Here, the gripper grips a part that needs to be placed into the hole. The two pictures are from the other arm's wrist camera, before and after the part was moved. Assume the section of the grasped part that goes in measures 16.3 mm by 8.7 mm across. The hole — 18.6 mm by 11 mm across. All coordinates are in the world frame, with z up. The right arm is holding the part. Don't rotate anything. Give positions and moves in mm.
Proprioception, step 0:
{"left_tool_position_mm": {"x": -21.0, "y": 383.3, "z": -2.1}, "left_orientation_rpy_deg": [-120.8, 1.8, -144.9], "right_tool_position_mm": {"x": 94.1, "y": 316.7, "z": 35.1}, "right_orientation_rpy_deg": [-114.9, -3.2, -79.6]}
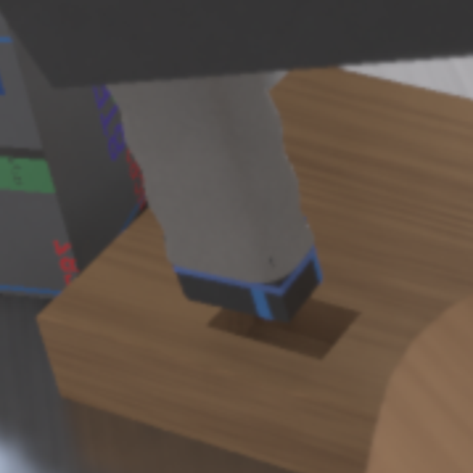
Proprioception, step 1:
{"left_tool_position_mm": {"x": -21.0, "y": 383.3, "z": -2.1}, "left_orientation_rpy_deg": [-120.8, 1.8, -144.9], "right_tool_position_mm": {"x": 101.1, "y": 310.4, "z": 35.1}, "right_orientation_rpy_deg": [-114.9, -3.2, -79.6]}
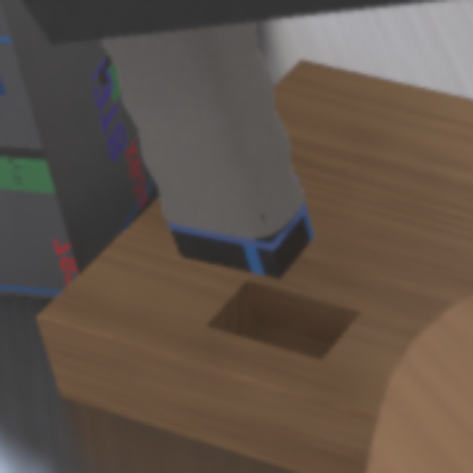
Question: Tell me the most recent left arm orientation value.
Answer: [-120.8, 1.8, -144.9]
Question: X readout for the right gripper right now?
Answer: 101.1
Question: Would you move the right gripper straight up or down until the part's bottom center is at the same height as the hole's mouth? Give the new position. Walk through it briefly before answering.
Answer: Now at {"x": 101.1, "y": 310.4, "z": 35.1}
Move by {"x": 0.0, "y": 0.0, "z": -10.4}
x: 101.1 + 0.0 = 101.1
y: 310.4 + 0.0 = 310.4
z: 35.1 - 10.4 = 24.7
So: {"x": 101.1, "y": 310.4, "z": 24.7}
